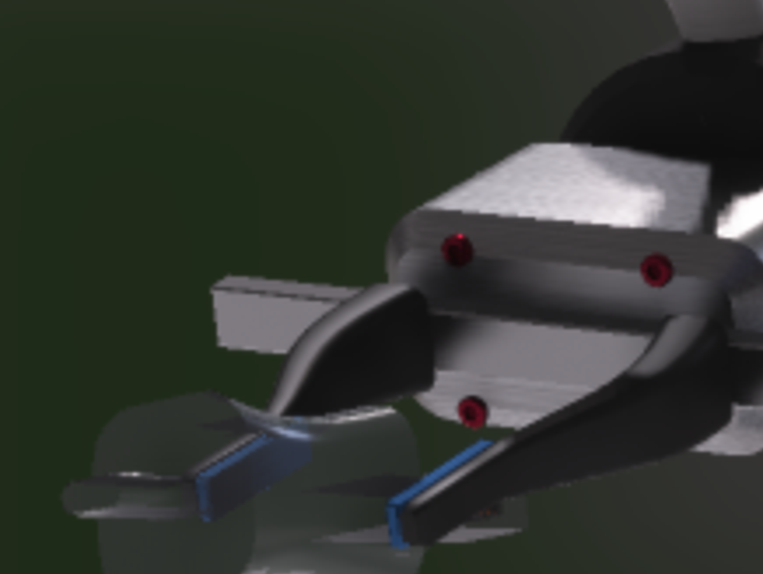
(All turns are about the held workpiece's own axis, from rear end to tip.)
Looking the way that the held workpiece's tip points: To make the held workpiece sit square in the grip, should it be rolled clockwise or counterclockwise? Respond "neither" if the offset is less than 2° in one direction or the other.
counterclockwise
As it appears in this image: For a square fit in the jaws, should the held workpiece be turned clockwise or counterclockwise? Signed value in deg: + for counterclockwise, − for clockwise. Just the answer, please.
-14.8
